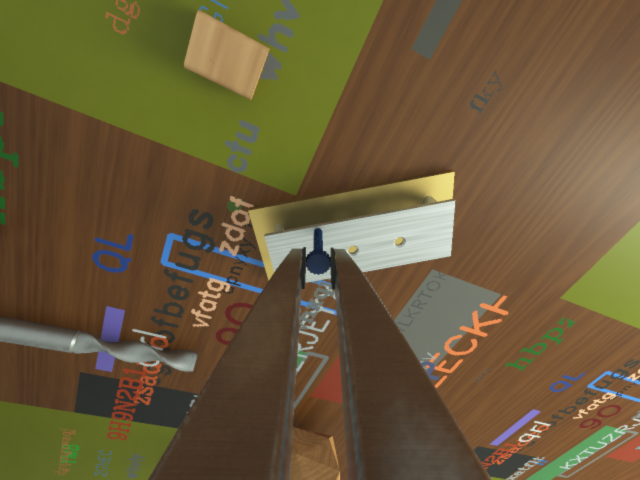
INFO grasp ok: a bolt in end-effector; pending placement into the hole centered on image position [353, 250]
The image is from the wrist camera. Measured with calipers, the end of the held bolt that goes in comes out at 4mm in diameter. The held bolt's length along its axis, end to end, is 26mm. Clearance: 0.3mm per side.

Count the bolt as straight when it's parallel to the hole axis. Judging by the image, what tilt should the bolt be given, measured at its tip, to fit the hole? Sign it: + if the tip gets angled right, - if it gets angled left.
-6°
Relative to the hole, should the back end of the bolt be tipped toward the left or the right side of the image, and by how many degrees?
Toward the right side, 6 degrees
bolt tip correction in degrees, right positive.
-6
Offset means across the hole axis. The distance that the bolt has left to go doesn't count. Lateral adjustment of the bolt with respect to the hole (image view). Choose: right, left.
Right
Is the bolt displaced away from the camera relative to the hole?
No
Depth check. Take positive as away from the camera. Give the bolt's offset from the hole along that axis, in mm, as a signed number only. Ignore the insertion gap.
-17
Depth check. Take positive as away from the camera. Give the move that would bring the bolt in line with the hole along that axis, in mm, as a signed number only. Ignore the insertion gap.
+17
